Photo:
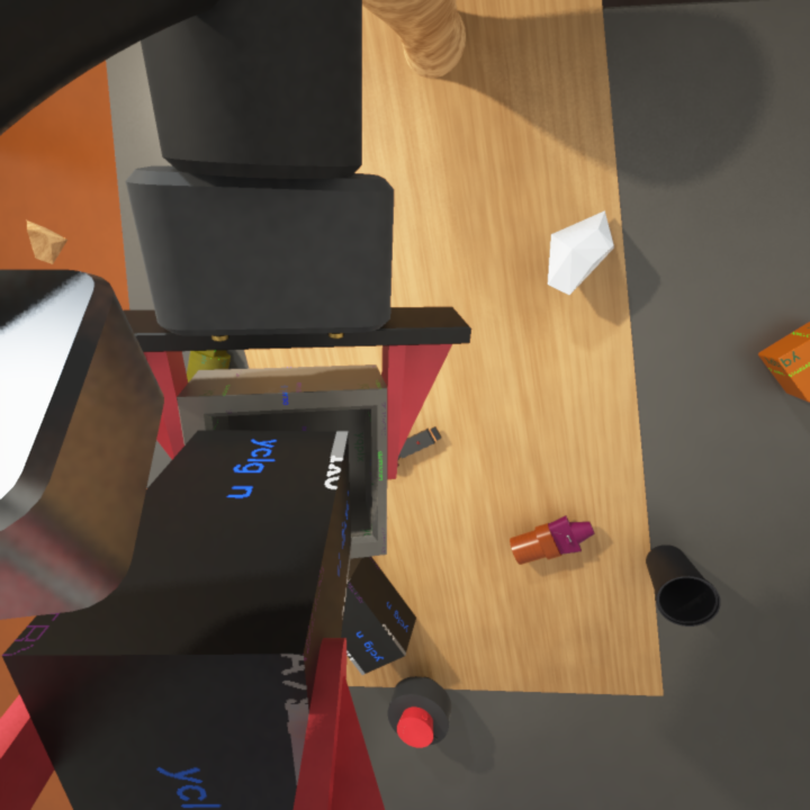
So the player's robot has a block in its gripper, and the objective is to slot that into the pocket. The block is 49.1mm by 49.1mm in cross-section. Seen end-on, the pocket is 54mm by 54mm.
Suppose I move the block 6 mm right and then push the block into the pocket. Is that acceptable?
Not yet. Swing the block's tail end 9° right and 4° to the near side, pivoting on its leading end. Then make that move, and push it straight in.
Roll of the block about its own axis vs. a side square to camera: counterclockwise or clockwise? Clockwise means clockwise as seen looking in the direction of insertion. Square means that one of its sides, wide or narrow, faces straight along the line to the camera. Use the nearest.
Counterclockwise
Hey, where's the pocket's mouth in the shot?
(298, 483)
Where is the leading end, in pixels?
(279, 493)
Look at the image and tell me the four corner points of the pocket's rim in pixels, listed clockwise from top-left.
(210, 418), (371, 410), (373, 538), (229, 552)
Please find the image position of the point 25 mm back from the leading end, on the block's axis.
(260, 541)
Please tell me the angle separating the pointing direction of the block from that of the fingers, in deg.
0°
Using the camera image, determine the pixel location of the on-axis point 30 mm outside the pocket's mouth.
(295, 533)
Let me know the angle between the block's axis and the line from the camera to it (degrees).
36°
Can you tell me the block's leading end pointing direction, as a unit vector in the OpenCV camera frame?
[-0.02, -0.40, 0.92]
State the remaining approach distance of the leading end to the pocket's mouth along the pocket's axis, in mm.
5 mm
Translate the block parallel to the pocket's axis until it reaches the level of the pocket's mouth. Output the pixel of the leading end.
(280, 485)
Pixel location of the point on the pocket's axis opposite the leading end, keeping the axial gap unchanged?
(298, 491)
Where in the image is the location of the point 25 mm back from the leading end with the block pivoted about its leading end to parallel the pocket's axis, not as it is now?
(274, 536)
